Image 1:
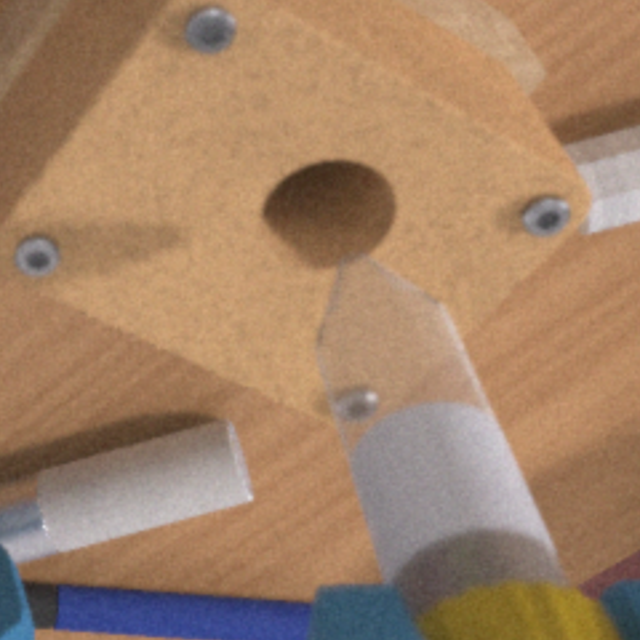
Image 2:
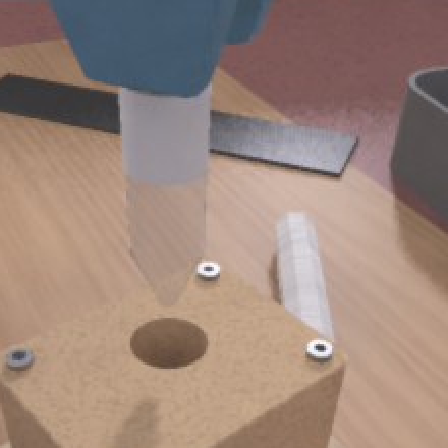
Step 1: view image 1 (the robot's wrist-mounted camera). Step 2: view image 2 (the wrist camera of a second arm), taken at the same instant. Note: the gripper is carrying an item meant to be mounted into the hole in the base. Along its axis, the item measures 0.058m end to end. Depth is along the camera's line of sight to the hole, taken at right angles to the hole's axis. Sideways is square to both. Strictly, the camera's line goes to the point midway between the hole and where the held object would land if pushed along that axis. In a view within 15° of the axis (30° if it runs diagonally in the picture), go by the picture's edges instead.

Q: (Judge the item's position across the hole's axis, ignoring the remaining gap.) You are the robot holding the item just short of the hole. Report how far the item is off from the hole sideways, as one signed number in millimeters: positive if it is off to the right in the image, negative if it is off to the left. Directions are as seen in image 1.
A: +0.9 mm
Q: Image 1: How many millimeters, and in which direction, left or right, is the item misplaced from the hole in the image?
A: 0.9 mm, right
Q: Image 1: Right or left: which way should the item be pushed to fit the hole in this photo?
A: It should be pushed to the left.
